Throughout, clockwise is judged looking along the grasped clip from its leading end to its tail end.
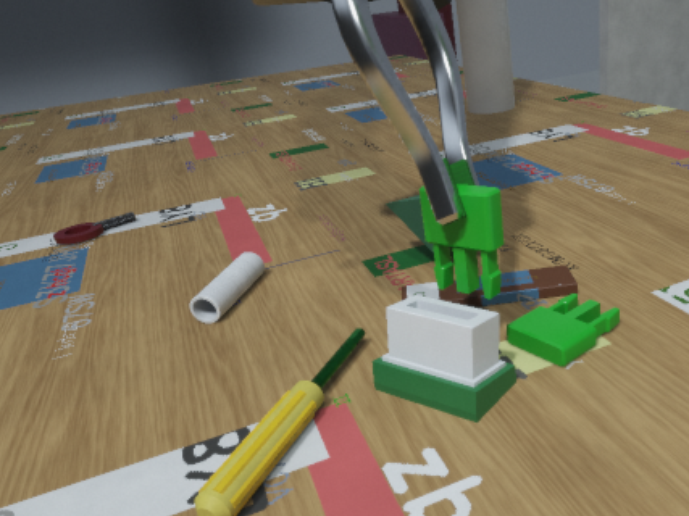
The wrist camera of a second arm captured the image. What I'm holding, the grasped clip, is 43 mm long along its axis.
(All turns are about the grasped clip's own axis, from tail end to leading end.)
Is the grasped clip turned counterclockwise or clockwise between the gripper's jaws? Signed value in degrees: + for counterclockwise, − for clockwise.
+10.1
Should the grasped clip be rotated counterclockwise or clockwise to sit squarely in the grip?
Clockwise
